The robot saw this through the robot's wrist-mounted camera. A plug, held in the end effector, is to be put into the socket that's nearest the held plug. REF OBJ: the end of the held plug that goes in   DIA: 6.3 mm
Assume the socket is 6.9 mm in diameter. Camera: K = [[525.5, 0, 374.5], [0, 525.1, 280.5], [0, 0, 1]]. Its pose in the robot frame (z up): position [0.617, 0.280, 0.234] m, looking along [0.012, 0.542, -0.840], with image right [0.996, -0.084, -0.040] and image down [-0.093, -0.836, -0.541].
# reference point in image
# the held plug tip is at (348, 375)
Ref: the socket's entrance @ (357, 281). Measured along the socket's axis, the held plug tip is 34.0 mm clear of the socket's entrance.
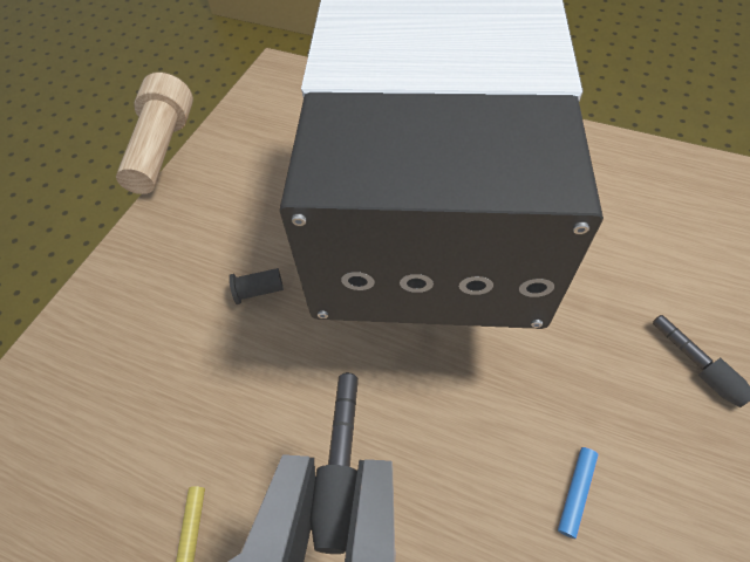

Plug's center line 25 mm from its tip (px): (340, 454)
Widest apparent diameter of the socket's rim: 20 px
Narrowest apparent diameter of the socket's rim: 10 px
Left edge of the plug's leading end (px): (341, 375)
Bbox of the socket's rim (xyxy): [348, 275, 367, 286]
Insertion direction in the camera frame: [0.07, -0.84, 0.54]
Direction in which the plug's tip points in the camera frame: [0.07, -0.79, 0.60]
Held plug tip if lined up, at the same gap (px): (348, 372)
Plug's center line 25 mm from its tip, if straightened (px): (340, 456)
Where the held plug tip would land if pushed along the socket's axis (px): (357, 284)

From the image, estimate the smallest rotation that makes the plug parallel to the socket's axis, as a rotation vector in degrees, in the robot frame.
[5, -1, 0]

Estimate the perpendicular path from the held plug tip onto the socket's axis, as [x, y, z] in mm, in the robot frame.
[0.1, 0.0, 2.4]

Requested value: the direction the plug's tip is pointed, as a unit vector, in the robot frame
[0.15, 0.99, -0.08]

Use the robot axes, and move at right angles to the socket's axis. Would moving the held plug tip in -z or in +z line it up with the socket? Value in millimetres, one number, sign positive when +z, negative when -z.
2

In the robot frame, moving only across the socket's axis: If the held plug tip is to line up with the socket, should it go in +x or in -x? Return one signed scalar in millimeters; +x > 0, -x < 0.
0

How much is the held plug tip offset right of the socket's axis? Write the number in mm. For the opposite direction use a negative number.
0

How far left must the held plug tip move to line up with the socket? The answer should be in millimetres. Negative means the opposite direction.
0

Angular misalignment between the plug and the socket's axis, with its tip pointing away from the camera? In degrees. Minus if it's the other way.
4.7

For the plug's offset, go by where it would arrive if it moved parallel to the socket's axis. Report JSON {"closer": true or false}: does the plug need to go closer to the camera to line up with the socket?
{"closer": true}

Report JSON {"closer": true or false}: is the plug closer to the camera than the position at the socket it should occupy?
{"closer": false}
